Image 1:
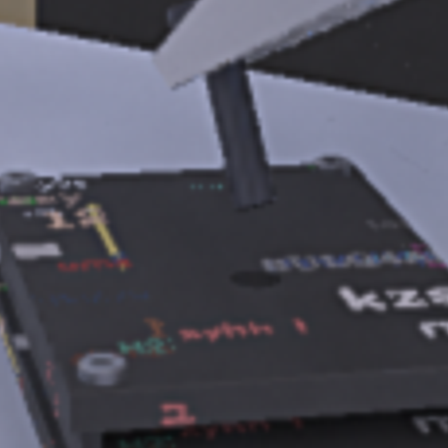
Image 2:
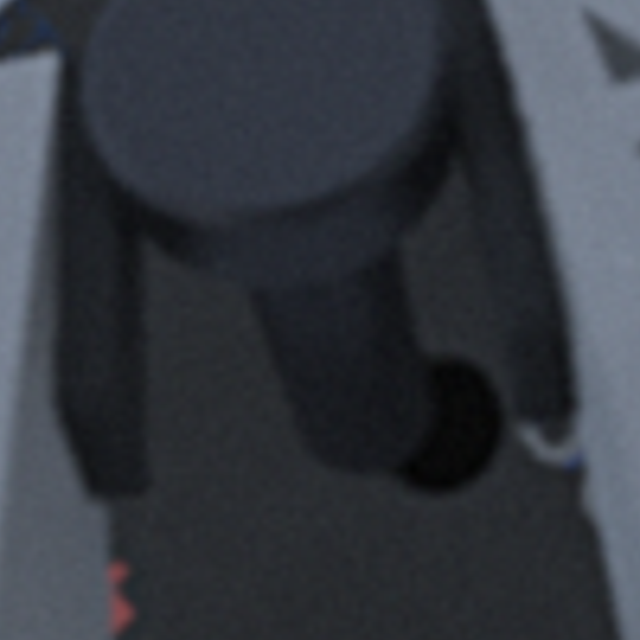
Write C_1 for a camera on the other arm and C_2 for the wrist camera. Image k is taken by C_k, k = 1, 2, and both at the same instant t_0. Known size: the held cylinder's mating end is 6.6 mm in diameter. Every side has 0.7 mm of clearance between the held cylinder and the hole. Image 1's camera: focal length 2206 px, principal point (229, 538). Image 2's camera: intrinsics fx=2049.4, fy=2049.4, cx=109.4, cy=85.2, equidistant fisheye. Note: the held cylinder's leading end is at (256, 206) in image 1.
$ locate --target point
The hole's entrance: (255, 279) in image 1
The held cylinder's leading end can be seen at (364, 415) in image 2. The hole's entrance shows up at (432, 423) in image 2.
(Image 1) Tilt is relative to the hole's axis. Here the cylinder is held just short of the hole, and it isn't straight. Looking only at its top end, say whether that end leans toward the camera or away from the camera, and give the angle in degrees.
Away from the camera, 14°
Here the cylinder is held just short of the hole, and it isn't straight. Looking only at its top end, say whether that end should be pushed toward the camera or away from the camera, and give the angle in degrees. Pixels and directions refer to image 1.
Toward the camera, 14°
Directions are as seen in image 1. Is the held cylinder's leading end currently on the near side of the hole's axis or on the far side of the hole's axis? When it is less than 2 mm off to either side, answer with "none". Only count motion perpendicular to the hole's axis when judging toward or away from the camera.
none
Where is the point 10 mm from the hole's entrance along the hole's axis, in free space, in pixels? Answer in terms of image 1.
(257, 217)
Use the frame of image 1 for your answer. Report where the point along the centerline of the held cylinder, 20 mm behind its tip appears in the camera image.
(226, 75)
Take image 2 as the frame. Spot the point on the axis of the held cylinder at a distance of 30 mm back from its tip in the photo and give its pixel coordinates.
(269, 79)
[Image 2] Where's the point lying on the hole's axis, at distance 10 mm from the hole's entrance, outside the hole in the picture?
(393, 412)
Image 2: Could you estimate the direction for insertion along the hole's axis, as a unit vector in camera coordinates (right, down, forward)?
[0.34, 0.21, 0.92]
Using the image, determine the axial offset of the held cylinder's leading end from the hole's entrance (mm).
12.1 mm
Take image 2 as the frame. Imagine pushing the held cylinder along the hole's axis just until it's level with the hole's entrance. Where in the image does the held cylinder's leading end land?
(413, 428)
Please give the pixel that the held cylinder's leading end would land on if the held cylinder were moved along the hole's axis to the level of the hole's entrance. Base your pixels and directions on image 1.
(254, 281)
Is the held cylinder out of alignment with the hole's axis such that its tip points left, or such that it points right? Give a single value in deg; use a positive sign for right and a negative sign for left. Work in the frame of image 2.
-6
